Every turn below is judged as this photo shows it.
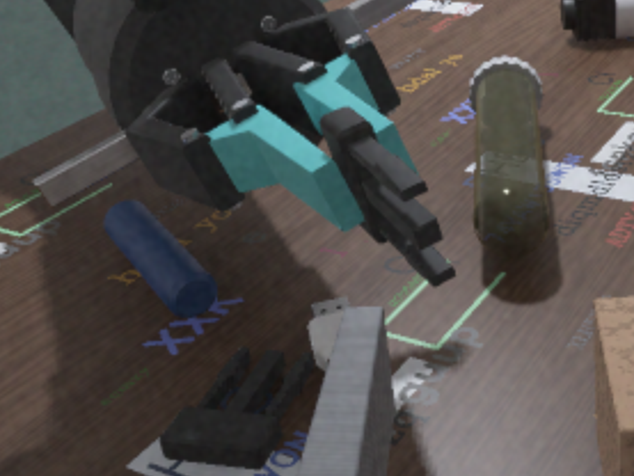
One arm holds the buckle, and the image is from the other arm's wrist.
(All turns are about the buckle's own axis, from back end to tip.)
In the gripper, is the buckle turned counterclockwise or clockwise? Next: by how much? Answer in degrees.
clockwise, 6.4°
